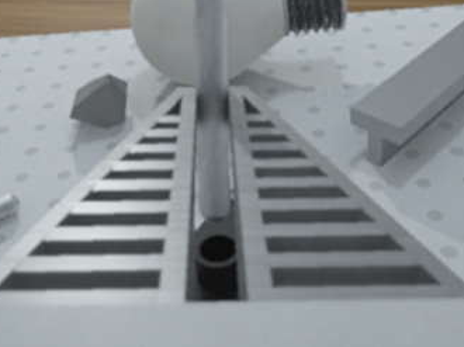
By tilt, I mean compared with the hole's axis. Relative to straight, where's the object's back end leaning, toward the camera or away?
It's leaning away from the camera.

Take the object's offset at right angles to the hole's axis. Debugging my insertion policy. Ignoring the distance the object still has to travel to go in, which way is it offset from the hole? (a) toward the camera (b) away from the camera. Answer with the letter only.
b

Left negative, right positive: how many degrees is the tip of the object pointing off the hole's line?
-5°

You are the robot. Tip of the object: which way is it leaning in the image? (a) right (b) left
b

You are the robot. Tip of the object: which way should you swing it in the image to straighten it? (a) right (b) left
a
